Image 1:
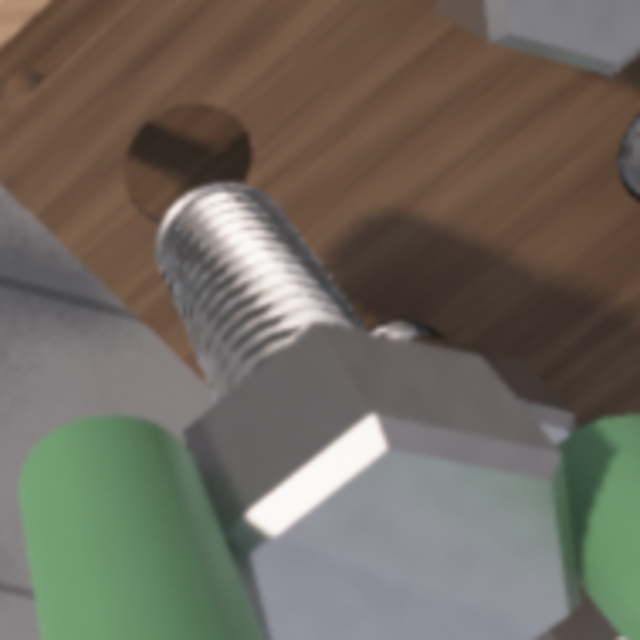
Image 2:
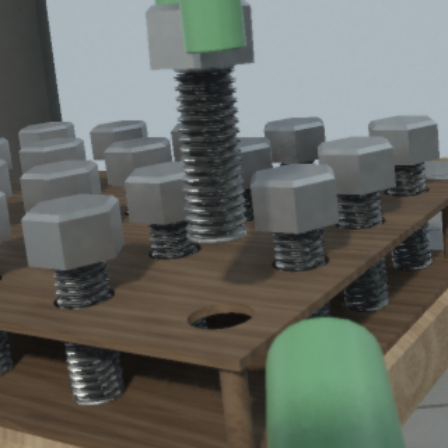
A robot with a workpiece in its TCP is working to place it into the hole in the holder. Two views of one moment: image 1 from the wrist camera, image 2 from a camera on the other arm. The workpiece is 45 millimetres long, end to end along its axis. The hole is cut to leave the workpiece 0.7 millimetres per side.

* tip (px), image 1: (220, 240)
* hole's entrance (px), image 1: (190, 167)
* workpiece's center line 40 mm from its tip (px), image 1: (382, 532)
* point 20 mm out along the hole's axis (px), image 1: (241, 246)
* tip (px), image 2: (217, 236)
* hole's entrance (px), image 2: (220, 315)
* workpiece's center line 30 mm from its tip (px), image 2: (205, 81)
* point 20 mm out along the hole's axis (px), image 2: (209, 218)
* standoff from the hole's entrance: 16.4 mm
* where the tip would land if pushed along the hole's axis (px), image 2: (226, 316)
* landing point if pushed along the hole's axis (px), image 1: (181, 176)
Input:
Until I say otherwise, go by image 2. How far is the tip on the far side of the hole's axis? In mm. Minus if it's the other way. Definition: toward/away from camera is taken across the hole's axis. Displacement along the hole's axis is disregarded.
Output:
-0.7
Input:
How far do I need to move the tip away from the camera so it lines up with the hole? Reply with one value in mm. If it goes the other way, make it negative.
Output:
+0.7
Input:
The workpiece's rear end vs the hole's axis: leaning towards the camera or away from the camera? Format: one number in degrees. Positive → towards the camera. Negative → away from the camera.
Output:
0
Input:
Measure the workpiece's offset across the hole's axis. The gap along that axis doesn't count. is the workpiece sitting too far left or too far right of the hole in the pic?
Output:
too far right
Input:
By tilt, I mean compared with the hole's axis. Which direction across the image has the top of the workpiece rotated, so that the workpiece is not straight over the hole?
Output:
Right
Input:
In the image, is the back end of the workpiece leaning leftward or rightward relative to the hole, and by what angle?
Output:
Rightward, 2°
